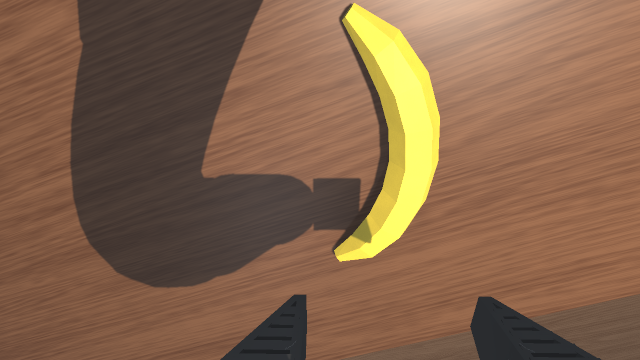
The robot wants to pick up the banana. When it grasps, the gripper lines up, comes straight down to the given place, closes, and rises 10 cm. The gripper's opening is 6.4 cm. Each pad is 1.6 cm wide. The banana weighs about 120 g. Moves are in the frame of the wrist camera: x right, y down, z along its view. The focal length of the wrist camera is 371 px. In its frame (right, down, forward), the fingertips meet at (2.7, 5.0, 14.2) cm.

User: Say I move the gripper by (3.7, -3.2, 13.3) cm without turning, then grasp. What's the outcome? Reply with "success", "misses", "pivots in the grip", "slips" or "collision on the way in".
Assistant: slips

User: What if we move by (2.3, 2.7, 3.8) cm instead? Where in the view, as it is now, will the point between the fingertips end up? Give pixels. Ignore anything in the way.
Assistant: (423, 337)

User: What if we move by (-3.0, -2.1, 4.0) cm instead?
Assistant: (314, 239)

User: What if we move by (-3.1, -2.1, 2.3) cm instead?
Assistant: (310, 245)
